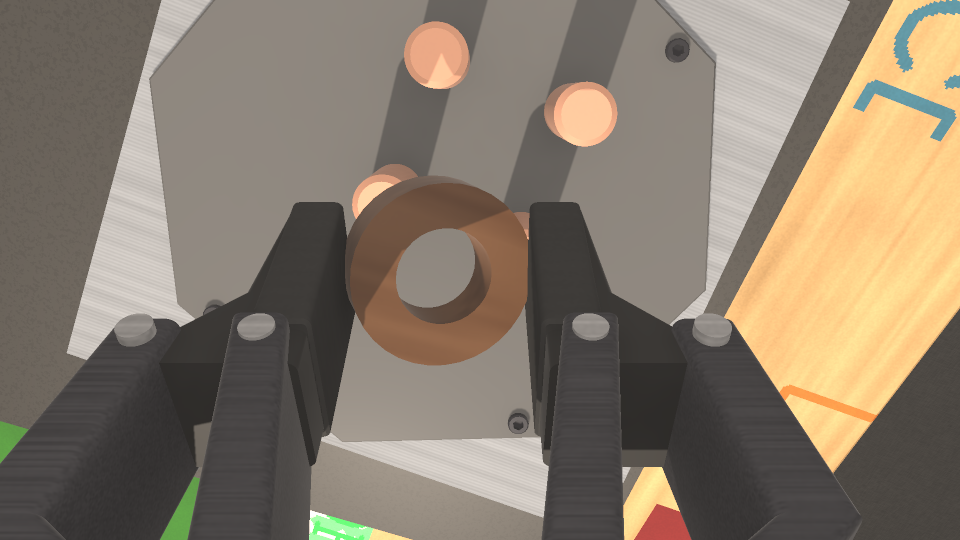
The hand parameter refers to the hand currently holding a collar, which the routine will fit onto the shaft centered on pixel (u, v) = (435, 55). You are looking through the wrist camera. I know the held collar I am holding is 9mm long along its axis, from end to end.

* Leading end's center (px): [430, 263]
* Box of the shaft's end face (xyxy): [410, 28, 461, 81]
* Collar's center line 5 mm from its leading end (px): [438, 270]
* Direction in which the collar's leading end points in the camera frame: [-0.31, -0.25, 0.92]
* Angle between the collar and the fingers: 28°
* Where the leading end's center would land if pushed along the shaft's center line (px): [441, 225]
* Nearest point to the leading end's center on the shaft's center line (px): [422, 43]
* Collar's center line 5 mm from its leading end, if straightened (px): [429, 270]
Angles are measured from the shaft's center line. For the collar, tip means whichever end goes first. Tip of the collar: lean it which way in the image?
Right
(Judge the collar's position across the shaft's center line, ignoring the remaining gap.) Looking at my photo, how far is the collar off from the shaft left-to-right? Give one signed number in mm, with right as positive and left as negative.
+0.8 mm
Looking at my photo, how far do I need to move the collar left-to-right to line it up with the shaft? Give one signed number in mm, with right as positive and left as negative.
-0.8 mm
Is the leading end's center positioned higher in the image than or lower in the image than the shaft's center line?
Lower
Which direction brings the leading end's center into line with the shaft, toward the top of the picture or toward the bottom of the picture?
Up
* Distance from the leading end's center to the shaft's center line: 36.2 mm
